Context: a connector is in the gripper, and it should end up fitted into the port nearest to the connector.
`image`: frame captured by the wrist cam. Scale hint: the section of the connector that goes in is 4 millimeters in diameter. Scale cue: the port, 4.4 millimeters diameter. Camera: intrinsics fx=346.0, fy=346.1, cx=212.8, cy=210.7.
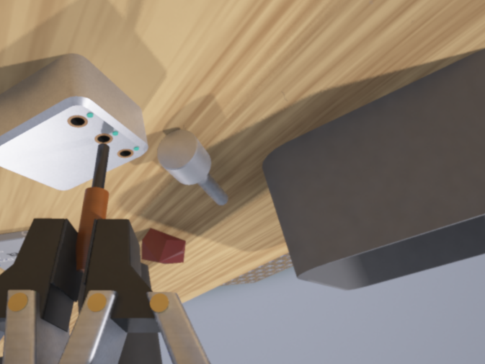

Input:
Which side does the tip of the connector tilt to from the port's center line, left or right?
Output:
Right
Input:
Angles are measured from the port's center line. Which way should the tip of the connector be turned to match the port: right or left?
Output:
Left
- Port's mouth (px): (103, 138)
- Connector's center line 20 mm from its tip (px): (96, 197)
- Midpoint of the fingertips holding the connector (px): (90, 233)
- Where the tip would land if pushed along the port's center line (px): (103, 138)
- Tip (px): (104, 145)
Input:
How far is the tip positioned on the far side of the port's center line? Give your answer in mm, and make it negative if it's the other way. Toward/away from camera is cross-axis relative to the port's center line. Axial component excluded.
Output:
-0.5
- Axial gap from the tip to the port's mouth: 3.1 mm
